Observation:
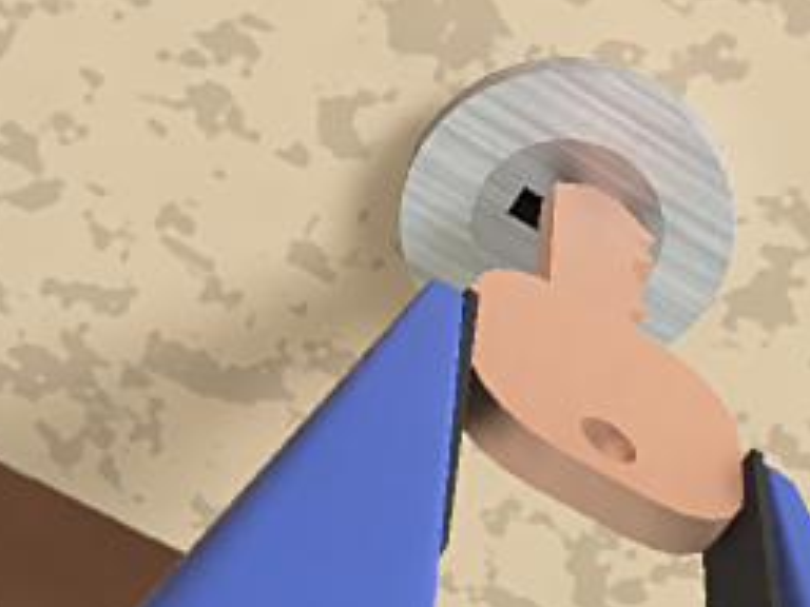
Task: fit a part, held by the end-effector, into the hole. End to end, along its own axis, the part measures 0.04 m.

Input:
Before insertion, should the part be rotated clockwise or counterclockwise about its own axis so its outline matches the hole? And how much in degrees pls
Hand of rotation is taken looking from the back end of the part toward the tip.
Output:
0°
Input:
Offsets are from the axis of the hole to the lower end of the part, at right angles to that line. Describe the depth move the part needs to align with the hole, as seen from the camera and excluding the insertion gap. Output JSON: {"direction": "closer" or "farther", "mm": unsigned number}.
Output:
{"direction": "farther", "mm": 2}
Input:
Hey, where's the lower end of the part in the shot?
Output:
(599, 205)
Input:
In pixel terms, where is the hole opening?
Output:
(567, 229)
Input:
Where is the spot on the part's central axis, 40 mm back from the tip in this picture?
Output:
(594, 493)
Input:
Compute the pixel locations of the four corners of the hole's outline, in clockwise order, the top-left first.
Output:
(524, 185), (627, 246), (609, 272), (506, 212)
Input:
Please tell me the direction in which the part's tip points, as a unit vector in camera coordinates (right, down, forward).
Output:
[-0.01, -0.52, 0.85]
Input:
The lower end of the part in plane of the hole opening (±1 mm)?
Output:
yes
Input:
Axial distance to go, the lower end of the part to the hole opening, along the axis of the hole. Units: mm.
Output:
0 mm
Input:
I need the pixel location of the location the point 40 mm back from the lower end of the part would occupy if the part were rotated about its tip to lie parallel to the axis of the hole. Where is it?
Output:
(594, 492)
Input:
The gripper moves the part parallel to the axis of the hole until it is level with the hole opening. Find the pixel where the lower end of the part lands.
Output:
(599, 204)
